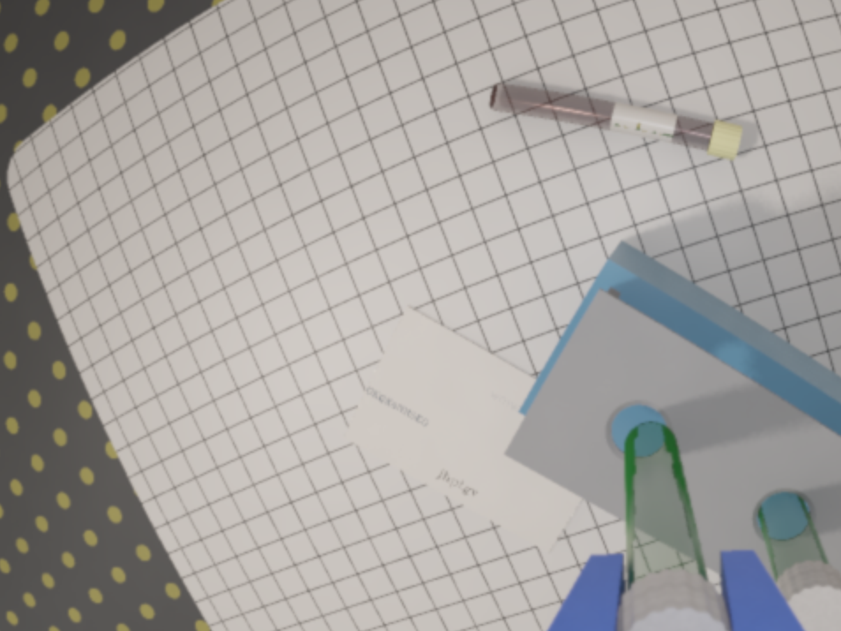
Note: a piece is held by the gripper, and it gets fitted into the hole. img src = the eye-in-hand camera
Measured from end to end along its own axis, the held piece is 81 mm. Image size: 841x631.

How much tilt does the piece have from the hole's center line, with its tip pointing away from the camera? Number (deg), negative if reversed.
1
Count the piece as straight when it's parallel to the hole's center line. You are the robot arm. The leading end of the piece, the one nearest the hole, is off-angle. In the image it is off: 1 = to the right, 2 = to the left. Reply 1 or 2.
2
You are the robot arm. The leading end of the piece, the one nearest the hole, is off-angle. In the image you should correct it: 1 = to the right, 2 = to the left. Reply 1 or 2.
1
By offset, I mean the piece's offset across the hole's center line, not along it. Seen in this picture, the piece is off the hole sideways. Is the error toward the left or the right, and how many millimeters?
Toward the right, 2.6 mm
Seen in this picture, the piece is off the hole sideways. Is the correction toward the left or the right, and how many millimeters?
Toward the left, 2.6 mm
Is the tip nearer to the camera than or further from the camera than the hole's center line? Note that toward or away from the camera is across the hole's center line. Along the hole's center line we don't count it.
further
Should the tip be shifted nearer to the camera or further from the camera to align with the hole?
nearer
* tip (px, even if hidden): (650, 446)
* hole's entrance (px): (639, 432)
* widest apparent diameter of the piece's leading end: 49 px
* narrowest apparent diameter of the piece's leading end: 46 px
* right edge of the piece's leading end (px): (675, 447)
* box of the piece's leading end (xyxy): [626, 423, 675, 469]
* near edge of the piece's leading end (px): (652, 422)
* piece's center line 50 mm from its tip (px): (663, 547)
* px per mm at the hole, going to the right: 4.8
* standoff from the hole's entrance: 6.5 mm
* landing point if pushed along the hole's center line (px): (651, 436)
